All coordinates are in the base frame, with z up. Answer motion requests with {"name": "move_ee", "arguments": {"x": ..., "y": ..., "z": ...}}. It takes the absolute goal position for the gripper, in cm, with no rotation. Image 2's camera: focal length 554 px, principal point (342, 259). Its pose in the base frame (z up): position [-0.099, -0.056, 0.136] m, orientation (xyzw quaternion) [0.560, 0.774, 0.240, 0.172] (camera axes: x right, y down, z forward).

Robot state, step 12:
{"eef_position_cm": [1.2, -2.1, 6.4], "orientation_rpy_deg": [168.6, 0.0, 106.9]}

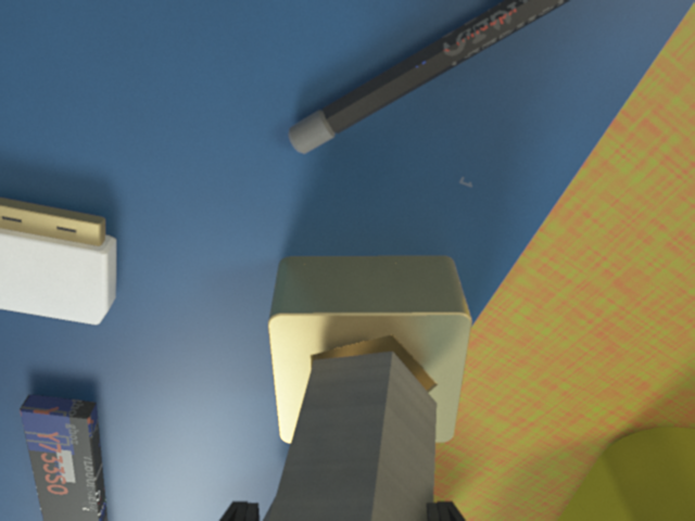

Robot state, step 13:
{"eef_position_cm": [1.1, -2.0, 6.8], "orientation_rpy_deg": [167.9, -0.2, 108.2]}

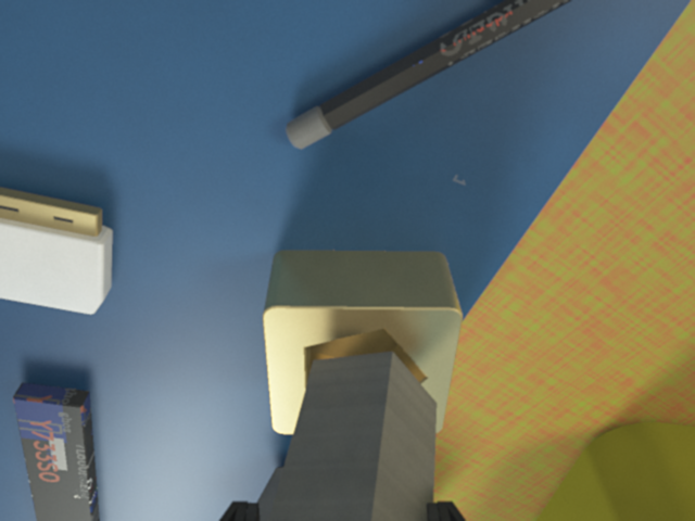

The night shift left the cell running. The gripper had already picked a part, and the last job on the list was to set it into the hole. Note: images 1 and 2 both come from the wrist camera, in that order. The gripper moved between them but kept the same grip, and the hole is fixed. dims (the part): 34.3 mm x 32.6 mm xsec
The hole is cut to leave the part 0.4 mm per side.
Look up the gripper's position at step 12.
[1.2, -2.1, 6.4]
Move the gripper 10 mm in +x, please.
{"name": "move_ee", "arguments": {"x": 2.1, "y": -2.0, "z": 6.8}}
